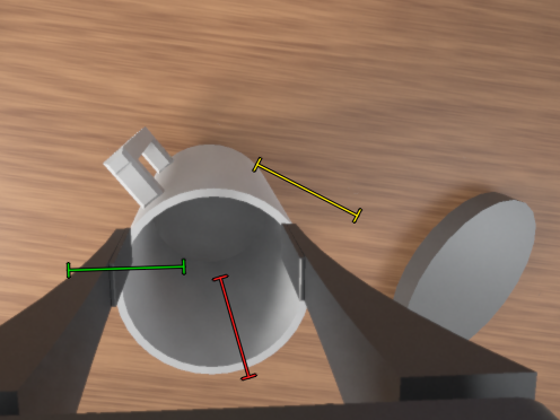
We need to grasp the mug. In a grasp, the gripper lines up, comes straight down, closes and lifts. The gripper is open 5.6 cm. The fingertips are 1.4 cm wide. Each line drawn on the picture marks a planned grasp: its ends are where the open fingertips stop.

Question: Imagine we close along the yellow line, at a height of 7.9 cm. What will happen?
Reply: The fingers miss it, and close on air.
